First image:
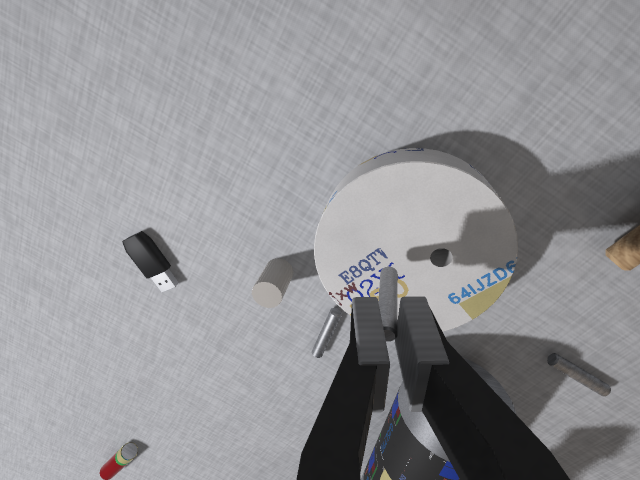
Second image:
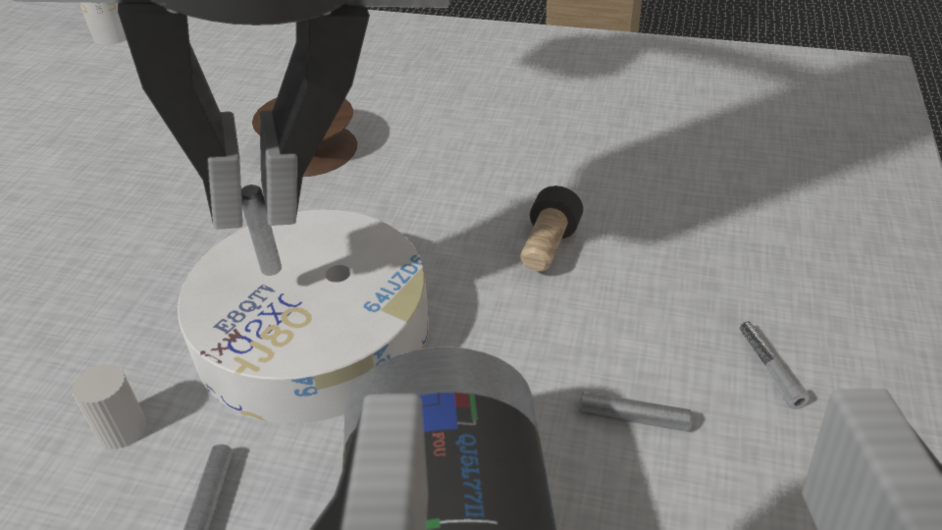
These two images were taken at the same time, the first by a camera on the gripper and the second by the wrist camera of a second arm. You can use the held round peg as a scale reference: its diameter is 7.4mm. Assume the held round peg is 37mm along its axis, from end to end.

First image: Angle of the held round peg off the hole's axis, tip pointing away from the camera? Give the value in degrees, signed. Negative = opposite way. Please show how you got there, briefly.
If it were straight, the held round peg would be seen about 31° from end-on
It's seen about 36° from end-on
Its back end leans 36 - 31 = 5° further from the camera, so its tip points nearer to the camera
Answer: -5

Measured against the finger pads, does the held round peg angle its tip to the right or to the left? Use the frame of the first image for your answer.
right

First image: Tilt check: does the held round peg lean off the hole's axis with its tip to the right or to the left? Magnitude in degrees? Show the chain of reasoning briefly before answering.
Tip at (389, 272)
30 mm back along its center line: (387, 321)
If it were straight, that would be at (388, 316)
The difference has a component of 1.7 px to the left
At about 2.8 px/mm, that's 1.7 / 2.8 = 0.6 mm
Its back end leans asin(0.6 / 30) = 1° that way, so its tip points to the right
Answer: right, 1°
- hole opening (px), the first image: (441, 257)
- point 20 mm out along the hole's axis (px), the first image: (447, 282)
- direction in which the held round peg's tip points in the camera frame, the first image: [0.18, -0.52, 0.84]
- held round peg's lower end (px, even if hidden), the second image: (271, 269)
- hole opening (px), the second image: (338, 273)
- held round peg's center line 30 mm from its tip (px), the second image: (254, 206)
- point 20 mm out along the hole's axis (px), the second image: (330, 231)
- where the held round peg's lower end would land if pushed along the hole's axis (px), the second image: (277, 292)
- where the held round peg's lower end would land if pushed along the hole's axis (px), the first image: (389, 259)
